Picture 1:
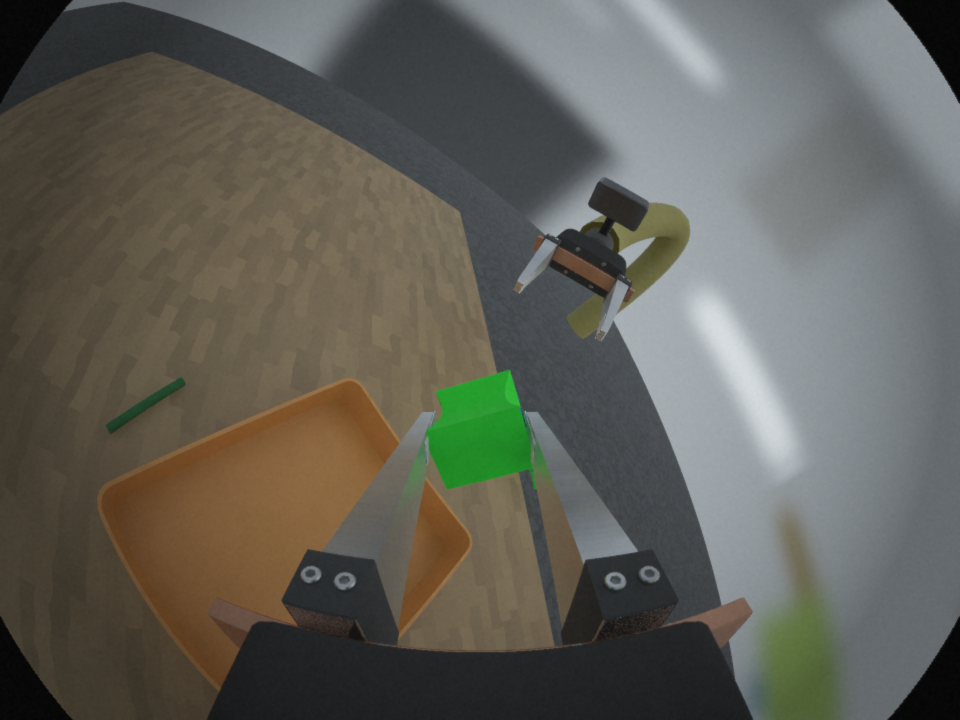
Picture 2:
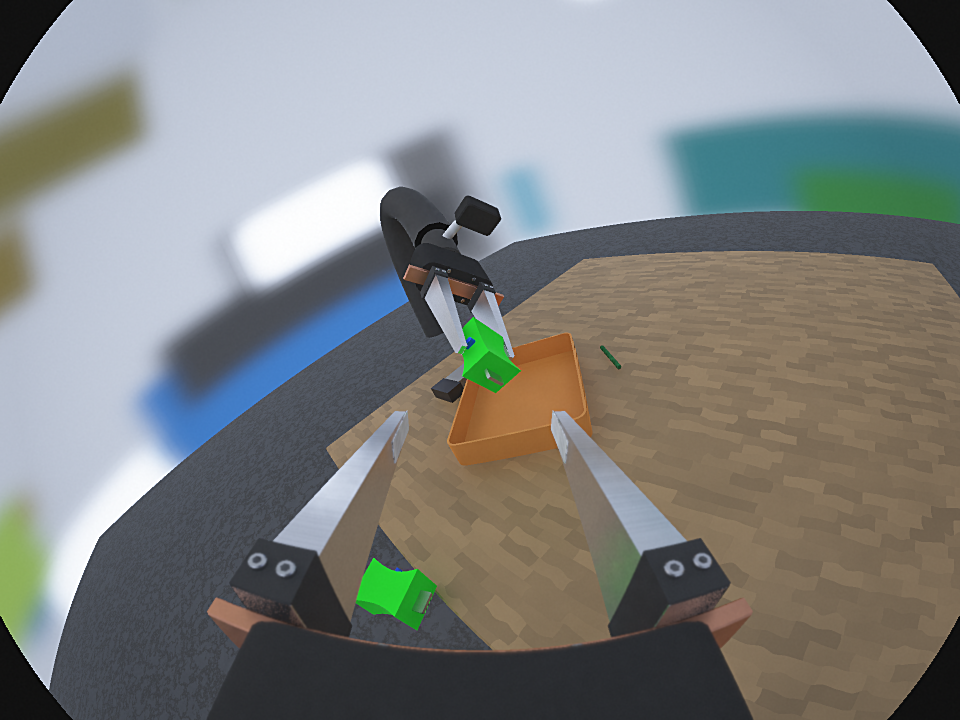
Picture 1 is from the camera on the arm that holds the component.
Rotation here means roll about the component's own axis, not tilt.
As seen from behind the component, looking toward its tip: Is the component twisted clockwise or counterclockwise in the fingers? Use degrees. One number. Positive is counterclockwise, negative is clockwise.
+17

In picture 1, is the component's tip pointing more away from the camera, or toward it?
away
